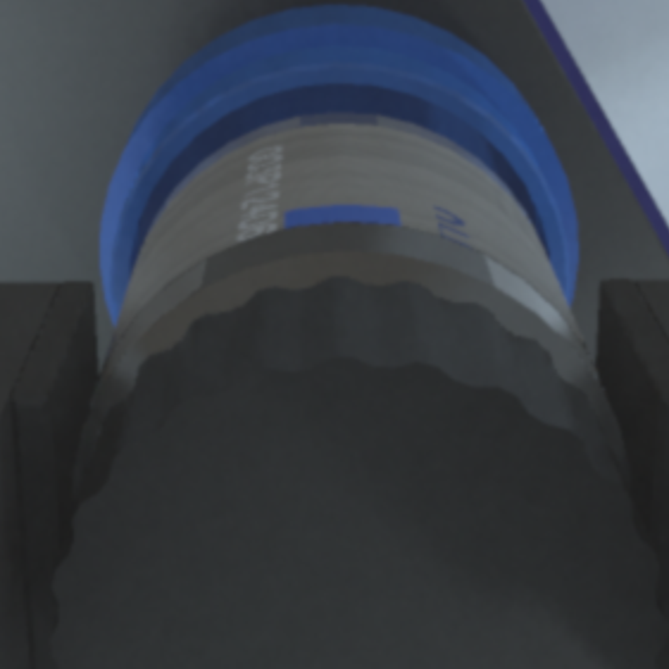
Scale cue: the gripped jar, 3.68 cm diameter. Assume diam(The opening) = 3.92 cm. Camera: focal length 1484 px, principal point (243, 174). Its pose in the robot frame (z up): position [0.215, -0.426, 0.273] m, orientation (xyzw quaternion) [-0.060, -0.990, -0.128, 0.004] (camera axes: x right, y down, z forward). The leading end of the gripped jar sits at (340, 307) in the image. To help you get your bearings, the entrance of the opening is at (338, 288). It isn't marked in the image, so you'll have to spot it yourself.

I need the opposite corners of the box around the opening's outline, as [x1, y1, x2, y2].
[129, 84, 549, 475]

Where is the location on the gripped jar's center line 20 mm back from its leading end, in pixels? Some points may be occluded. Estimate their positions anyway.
(344, 406)

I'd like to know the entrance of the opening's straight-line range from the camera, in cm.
13.8 cm

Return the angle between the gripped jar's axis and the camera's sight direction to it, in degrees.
22

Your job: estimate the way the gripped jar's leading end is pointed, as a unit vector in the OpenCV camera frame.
[0.05, -0.29, 0.95]

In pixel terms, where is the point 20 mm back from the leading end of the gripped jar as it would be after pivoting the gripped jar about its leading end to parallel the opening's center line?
(345, 406)

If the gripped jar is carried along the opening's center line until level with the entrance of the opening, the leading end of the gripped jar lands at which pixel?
(338, 283)

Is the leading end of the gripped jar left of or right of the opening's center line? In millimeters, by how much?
0 mm

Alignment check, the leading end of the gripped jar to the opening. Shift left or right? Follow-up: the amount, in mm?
0 mm

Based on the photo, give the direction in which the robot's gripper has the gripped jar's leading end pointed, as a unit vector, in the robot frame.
[-0.07, -0.03, -1.00]

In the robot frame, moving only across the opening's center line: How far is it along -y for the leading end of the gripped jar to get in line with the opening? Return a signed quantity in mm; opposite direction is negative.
-1

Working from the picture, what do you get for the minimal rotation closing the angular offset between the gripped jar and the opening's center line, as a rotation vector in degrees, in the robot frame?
[0, 0, 0]
